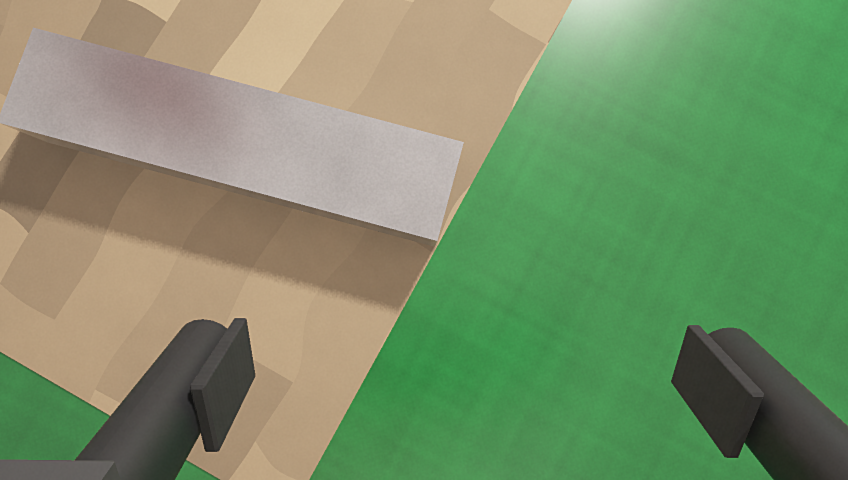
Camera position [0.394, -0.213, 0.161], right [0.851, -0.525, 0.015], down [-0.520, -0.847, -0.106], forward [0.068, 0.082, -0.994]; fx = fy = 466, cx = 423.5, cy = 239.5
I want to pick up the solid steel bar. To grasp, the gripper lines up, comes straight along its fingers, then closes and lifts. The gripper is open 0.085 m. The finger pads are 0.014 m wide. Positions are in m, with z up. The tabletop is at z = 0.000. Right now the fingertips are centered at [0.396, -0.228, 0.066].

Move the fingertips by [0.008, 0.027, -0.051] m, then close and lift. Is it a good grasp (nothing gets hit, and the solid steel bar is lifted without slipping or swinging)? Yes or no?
No

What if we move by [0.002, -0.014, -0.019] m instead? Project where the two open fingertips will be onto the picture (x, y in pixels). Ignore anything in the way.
[318, 384] and [675, 389]

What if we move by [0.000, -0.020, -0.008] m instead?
[312, 423] and [709, 428]

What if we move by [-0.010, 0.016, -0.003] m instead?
[177, 305] and [587, 312]

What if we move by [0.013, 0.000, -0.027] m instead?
[332, 307] and [658, 313]

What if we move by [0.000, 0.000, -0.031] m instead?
[293, 332] and [613, 337]

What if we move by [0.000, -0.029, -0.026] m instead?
[346, 434] and [684, 438]
